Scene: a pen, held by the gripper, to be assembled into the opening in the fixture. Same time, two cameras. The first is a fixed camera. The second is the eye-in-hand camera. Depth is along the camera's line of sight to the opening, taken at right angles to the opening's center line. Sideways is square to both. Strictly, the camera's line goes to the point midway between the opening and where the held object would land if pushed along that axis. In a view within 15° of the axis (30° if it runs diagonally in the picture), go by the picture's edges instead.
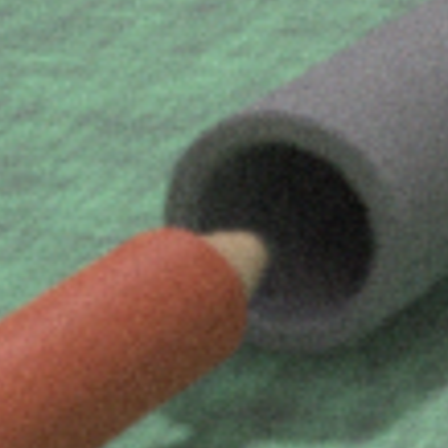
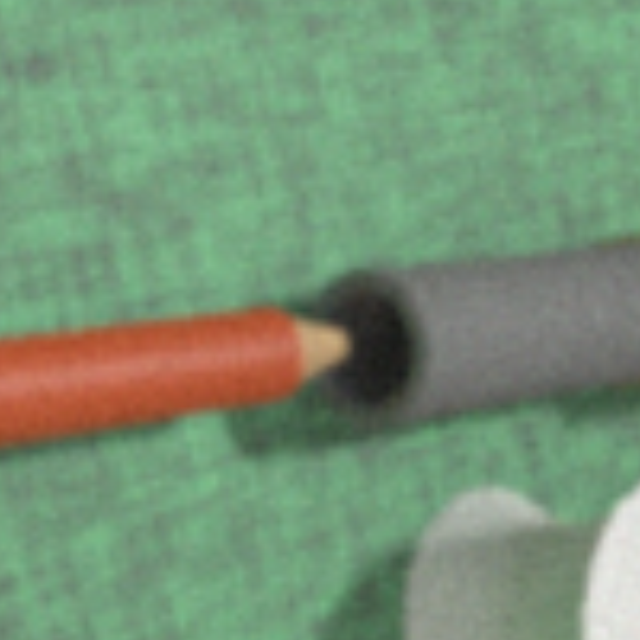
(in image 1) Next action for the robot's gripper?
It's lined up and straight, so push it straight in.
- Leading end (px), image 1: (268, 239)
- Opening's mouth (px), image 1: (281, 236)
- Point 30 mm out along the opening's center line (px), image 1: (84, 367)
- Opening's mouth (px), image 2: (362, 349)
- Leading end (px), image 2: (358, 341)
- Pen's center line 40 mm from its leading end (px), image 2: (95, 378)
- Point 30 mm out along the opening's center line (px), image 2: (172, 376)
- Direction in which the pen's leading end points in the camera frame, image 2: [0.80, -0.11, 0.59]
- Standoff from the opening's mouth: 0 mm
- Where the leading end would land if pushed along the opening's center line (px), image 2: (359, 341)
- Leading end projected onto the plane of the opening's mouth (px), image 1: (268, 238)
